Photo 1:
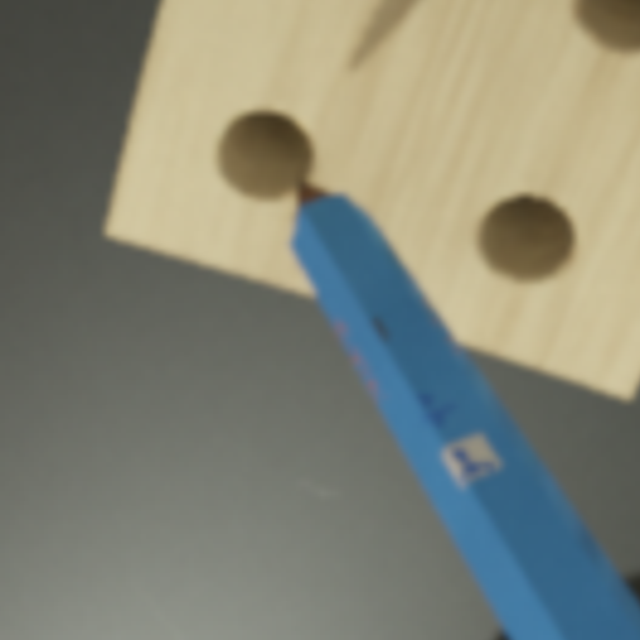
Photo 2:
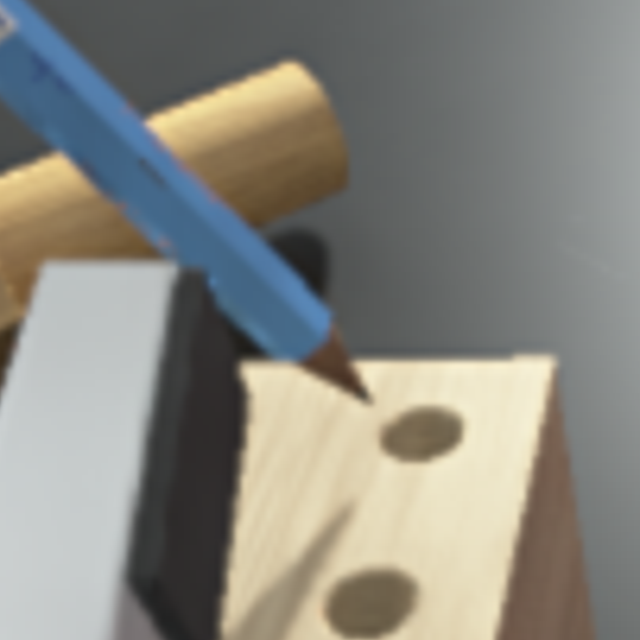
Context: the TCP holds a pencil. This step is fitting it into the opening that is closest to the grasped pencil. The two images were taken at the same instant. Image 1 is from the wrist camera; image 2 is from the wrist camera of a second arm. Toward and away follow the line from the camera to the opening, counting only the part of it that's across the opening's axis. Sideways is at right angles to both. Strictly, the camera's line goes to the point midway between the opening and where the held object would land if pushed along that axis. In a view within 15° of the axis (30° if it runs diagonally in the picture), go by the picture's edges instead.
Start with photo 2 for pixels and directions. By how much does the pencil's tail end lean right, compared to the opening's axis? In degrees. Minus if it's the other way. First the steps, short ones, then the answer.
Leading end at (370, 402)
50 mm back along its center line: (70, 106)
If it were straight, that would be at (274, 5)
The difference has a component of 222.5 px left
At about 10.36 px/mm, that's 222.5 / 10.36 = 21.5 mm
Its tail end leans asin(21.5 / 50) = 25° that way, so its leading end points right
So: -25

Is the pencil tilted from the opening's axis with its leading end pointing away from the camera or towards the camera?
Away
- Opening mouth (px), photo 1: (265, 154)
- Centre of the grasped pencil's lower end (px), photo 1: (301, 184)
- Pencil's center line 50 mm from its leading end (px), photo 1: (443, 411)
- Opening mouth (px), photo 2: (421, 433)
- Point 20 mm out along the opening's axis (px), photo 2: (391, 296)
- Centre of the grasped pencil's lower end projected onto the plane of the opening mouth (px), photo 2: (379, 440)
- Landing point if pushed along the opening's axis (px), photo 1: (313, 159)
